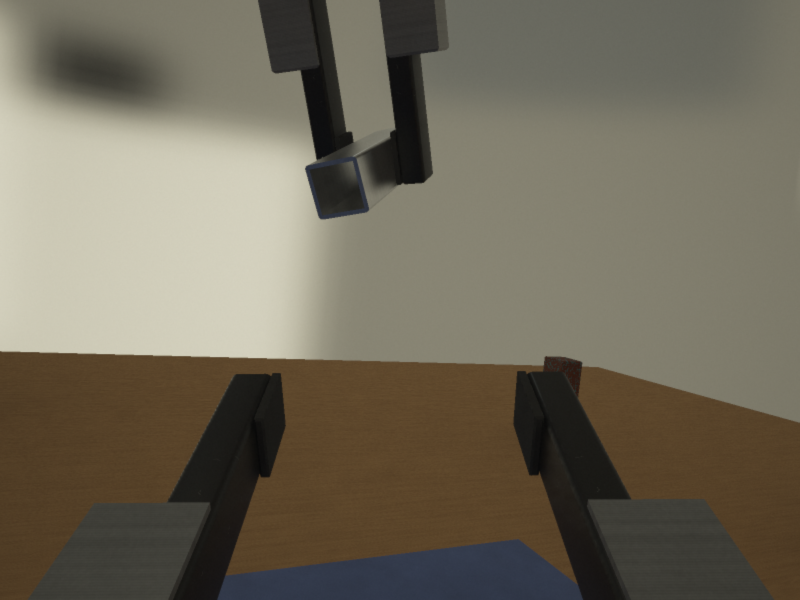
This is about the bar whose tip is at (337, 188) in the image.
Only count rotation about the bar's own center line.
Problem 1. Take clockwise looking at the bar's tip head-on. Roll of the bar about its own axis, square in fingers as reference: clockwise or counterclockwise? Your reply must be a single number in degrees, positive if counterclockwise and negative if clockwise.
6

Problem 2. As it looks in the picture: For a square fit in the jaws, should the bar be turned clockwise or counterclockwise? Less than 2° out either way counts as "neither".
clockwise

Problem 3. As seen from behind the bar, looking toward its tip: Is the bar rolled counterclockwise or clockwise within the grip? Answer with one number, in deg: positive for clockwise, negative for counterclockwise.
6
